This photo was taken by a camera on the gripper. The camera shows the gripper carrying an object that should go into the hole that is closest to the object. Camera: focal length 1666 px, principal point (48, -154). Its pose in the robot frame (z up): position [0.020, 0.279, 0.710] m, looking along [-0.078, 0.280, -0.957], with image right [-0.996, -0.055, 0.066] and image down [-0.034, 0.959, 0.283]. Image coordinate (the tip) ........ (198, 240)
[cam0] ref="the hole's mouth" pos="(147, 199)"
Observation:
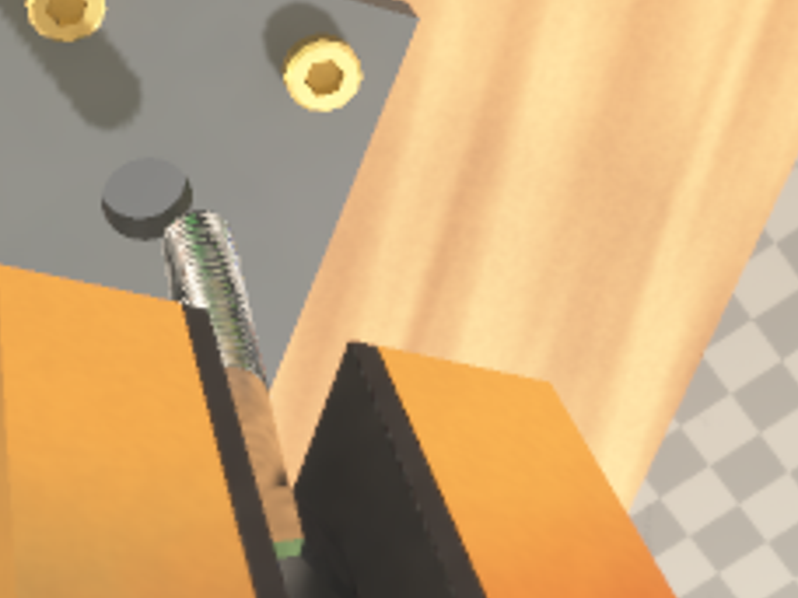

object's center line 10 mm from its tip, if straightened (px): (222, 321)
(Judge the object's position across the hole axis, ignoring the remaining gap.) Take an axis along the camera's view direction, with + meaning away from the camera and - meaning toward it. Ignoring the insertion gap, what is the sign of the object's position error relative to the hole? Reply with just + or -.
+
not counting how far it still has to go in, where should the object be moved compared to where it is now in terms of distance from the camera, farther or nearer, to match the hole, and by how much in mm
nearer, 1.3 mm
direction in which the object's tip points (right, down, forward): [-0.01, -0.27, 0.96]
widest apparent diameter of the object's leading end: 70 px
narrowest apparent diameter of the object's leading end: 62 px
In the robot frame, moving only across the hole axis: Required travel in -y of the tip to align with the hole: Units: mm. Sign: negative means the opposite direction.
+0.4
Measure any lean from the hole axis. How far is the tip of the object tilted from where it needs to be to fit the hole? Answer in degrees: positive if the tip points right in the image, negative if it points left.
+3°
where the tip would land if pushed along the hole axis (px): (187, 205)
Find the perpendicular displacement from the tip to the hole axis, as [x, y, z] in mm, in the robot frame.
[3.0, -0.4, 0.0]
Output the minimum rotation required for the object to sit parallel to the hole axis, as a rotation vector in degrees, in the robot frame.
[-1, -3, 0]
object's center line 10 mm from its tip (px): (212, 319)
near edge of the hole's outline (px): (135, 159)
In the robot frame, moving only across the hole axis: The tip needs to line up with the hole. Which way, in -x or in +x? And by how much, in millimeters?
+x, 3.0 mm
